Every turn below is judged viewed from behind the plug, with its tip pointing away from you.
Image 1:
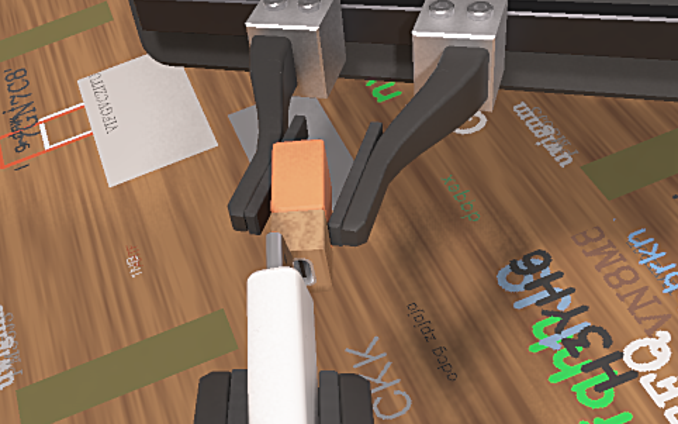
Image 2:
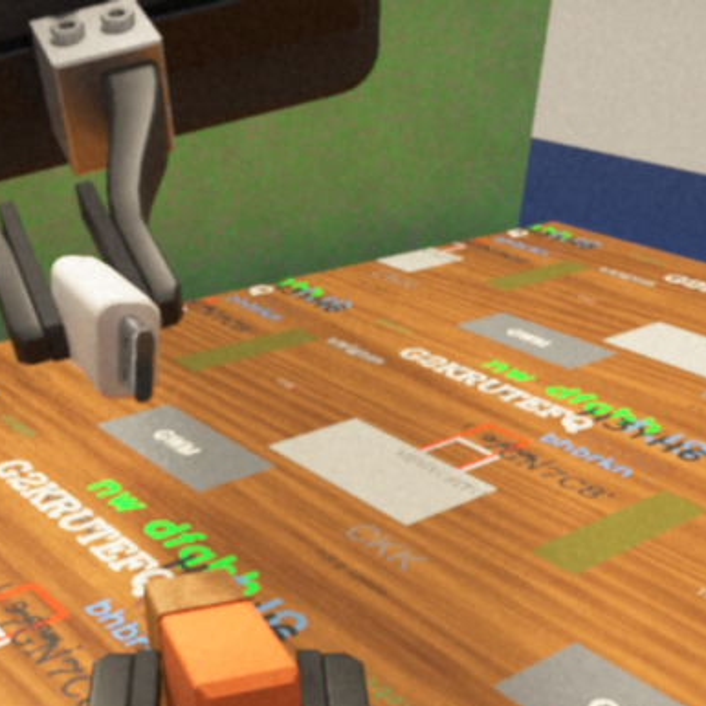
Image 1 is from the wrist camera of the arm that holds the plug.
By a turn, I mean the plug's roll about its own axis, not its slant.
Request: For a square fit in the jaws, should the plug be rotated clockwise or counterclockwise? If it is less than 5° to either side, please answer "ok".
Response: clockwise
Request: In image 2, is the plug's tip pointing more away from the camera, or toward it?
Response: toward
